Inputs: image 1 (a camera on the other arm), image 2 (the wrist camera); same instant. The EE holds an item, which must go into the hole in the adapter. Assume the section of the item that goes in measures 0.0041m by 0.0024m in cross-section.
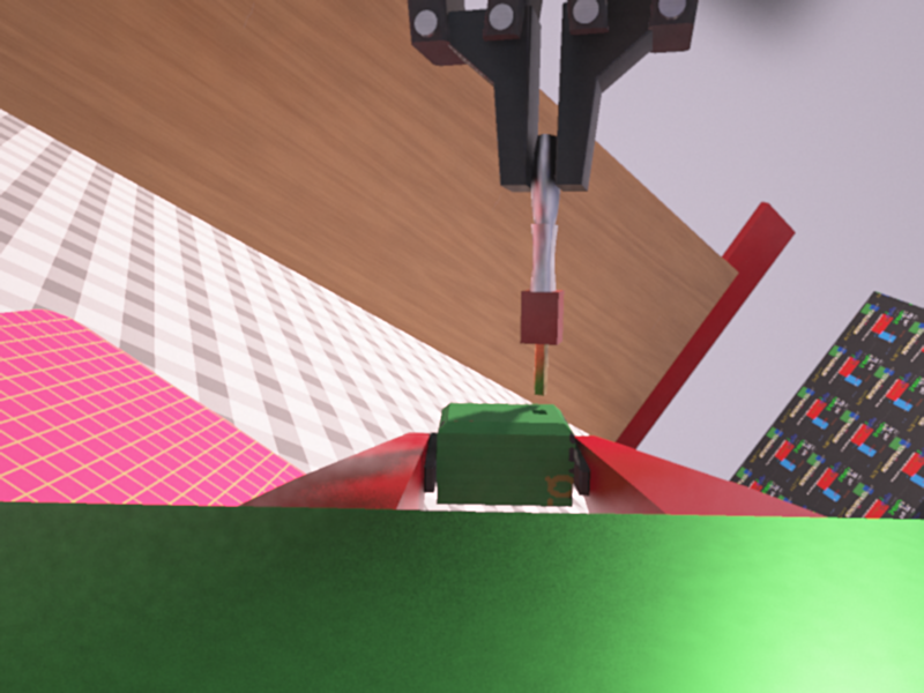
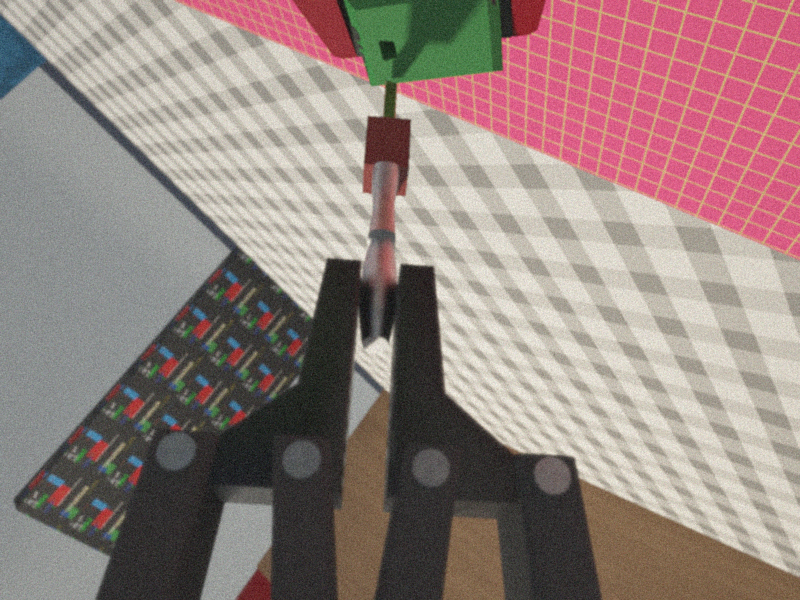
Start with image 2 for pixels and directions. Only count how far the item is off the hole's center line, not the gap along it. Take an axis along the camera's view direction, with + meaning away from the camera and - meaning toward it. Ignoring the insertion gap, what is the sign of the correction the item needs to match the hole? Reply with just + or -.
-
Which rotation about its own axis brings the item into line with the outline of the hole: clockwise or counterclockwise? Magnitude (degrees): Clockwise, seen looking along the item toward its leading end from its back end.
counterclockwise, 15°
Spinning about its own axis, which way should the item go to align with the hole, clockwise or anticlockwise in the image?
It should go anticlockwise.
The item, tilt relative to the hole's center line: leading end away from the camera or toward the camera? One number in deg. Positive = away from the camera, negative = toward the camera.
0
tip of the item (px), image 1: (540, 393)
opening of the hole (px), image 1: (539, 412)
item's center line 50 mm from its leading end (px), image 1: (546, 153)
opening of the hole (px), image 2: (388, 50)
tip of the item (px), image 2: (390, 88)
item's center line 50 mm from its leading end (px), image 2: (376, 325)
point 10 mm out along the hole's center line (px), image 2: (385, 90)
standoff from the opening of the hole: 2.4 mm
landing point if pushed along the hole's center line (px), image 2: (391, 79)
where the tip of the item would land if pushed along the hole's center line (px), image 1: (539, 404)
